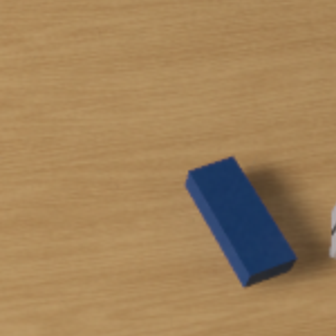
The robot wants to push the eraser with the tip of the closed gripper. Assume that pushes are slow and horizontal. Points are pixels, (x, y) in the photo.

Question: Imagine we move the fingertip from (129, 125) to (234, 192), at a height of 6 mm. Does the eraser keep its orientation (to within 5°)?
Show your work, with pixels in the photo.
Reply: In the photo, it goes mostly right.
The center of mass is at (238, 220).
The push's line passes above the center of mass.
Pushing right, above the center of mass, turns it clockwise.
Answer: No.
